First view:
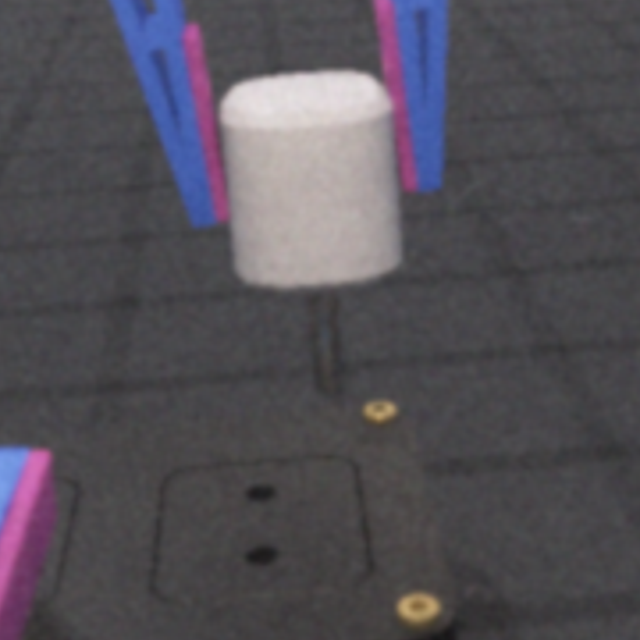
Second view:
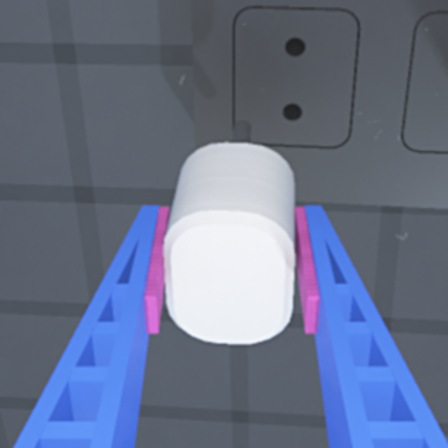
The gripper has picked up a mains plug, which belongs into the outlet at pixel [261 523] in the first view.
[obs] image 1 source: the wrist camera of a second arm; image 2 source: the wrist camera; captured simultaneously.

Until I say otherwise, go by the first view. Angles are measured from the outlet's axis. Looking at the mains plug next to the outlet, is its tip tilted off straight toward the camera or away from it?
Its tip is tilted off toward the camera.

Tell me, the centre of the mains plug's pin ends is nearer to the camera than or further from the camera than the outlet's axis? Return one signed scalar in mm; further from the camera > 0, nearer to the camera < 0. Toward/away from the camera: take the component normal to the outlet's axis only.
14

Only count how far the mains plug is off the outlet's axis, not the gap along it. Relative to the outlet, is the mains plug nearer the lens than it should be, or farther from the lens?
Farther

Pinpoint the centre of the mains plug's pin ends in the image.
[326, 370]

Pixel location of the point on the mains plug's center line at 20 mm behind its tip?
[317, 251]

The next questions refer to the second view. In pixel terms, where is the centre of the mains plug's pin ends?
[242, 158]

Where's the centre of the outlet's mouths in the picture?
[293, 80]

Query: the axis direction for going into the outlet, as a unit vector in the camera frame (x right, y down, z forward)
[0.09, -0.44, 0.89]

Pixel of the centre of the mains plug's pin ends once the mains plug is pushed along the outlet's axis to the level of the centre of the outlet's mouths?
[247, 124]

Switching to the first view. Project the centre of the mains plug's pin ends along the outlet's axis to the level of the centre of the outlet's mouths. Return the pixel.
[333, 474]

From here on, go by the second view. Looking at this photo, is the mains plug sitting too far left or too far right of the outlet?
It's sitting too far left.
